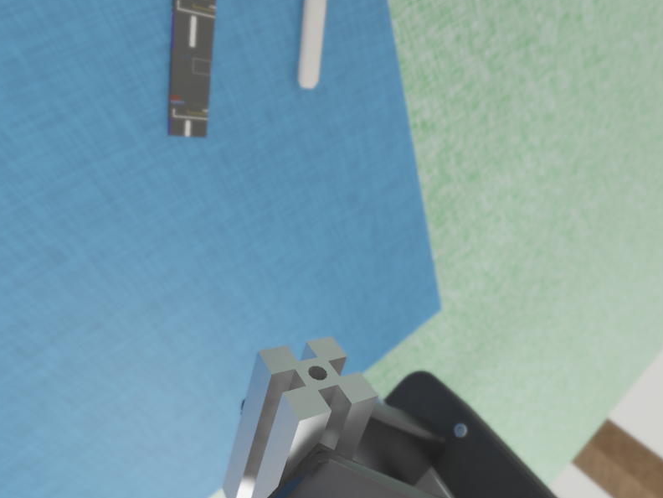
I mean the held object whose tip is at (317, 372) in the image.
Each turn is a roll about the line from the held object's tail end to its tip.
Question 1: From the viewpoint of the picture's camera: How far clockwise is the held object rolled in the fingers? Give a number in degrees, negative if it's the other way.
-10
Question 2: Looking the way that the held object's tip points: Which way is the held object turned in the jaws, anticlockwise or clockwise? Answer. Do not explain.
clockwise
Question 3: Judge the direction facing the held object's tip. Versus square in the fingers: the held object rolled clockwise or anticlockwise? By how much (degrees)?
anticlockwise, 10 deg
